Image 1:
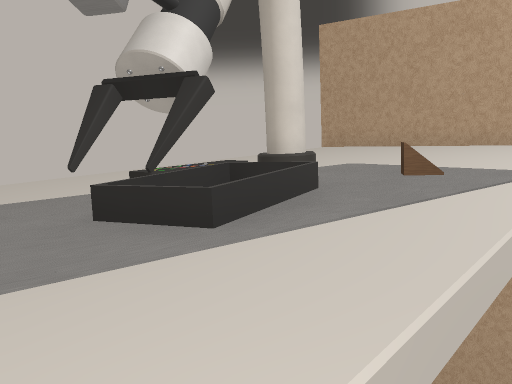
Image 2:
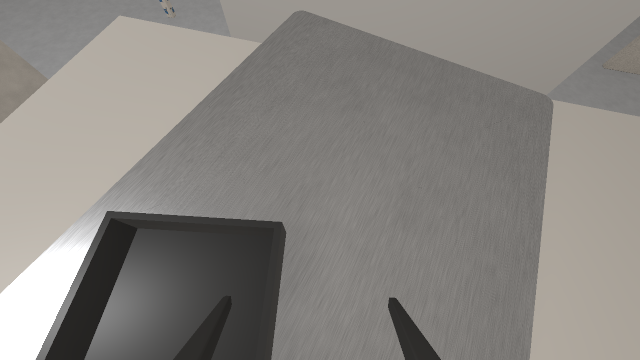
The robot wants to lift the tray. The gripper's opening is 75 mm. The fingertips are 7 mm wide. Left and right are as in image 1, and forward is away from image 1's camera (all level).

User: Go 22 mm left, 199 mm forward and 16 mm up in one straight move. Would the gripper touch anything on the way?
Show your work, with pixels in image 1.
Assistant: Path of the gripper's tip: (107, 170) to (137, 142)
Height above the table: 32 mm to 49 mm
Nothing is in the way.
Answer: No.
